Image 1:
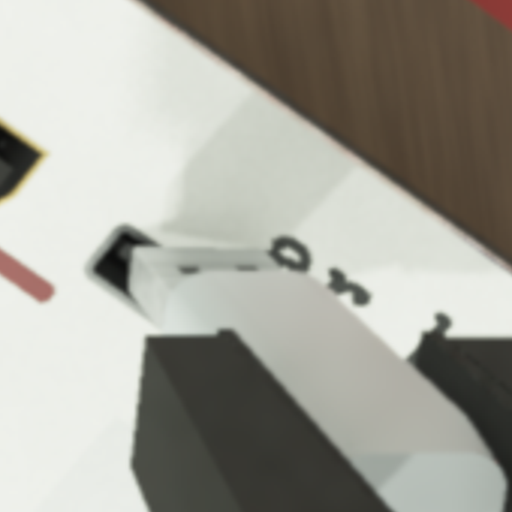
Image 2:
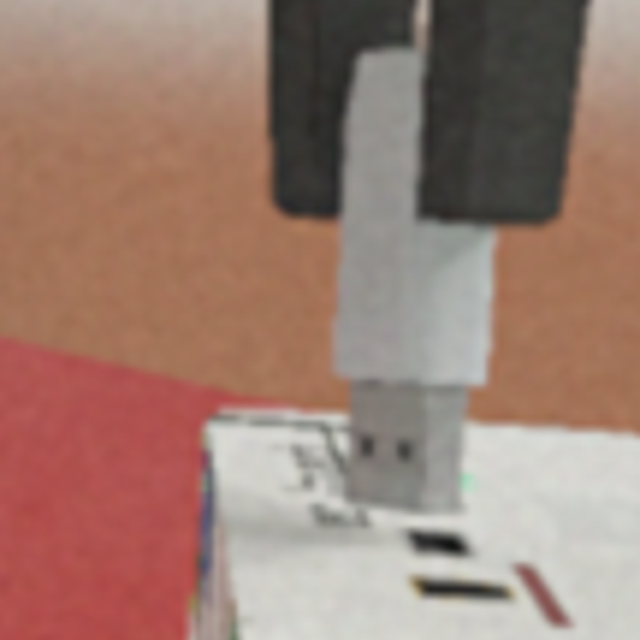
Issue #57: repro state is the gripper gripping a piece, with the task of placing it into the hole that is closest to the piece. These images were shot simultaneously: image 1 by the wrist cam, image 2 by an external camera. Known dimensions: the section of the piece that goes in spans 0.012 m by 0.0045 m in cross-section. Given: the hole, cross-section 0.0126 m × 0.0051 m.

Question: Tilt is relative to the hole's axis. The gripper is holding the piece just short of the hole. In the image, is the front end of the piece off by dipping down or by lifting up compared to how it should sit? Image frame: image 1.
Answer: up

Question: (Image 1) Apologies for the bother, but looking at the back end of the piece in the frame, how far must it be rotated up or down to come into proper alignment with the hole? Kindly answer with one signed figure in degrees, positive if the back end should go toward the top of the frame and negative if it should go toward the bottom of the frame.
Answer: +3.0°

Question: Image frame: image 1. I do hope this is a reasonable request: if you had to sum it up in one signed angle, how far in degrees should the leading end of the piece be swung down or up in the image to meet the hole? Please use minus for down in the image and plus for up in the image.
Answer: -3.0°

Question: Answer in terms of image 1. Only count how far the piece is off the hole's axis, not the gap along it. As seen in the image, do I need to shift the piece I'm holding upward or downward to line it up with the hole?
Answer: downward

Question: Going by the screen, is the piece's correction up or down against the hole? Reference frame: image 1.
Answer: The correction is down on the screen.

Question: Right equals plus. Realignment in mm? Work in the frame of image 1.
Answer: -2 mm

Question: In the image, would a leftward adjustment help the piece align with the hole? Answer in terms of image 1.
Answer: Yes

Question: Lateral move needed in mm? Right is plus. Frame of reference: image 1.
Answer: -2 mm

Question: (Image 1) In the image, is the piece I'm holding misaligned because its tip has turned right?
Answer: No

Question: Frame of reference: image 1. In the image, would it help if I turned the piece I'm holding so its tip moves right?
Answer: Yes

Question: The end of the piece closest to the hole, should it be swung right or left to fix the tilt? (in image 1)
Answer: It should be swung right.

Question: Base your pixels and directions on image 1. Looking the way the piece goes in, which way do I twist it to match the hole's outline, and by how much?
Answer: Clockwise, 33.8°

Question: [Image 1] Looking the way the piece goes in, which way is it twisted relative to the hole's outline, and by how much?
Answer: Counterclockwise, 33.8°
